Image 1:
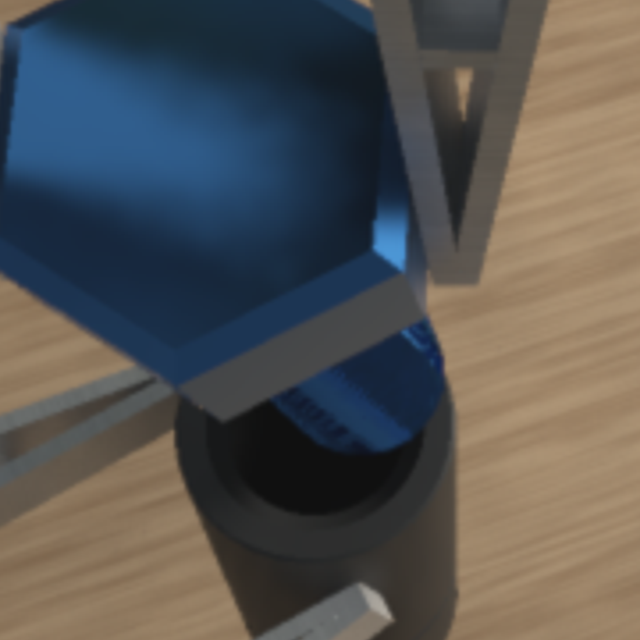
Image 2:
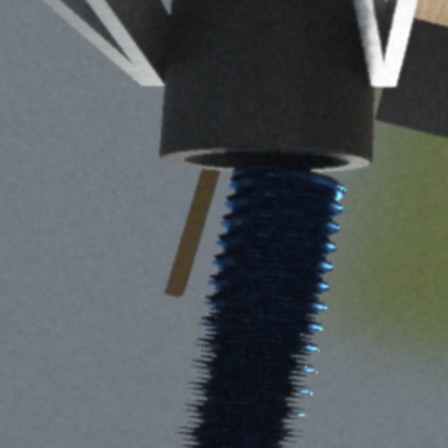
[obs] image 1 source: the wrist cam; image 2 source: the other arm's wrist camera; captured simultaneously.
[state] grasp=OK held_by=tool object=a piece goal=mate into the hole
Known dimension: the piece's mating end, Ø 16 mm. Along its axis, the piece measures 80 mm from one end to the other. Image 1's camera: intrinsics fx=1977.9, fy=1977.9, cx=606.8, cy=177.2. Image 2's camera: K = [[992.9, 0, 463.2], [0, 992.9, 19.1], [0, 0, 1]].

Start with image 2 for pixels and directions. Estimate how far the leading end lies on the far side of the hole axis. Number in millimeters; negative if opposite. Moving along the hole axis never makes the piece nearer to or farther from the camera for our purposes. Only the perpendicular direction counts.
5.9
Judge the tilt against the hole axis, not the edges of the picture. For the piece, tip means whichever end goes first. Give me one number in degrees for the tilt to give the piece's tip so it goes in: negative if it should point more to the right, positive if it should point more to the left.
+8°
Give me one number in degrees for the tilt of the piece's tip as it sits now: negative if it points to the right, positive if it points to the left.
-8°
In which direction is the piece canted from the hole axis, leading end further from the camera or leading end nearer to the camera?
Further
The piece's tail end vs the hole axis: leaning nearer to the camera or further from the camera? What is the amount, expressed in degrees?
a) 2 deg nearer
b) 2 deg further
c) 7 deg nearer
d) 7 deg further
c
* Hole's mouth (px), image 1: (315, 424)
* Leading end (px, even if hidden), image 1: (366, 375)
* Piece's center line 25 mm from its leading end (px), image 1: (329, 324)
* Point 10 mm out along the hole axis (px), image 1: (308, 389)
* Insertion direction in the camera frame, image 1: [-0.07, 0.43, 0.90]
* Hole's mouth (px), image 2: (267, 161)
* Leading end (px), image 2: (289, 178)
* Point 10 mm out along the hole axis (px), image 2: (264, 241)
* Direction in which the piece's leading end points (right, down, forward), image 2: [0.12, -0.91, 0.39]
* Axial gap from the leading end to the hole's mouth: 1.5 mm
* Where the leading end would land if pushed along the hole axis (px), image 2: (290, 167)
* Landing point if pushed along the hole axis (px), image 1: (367, 380)
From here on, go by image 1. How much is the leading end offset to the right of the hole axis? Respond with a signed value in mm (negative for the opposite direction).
5.5
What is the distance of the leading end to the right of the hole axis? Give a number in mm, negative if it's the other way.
5.5
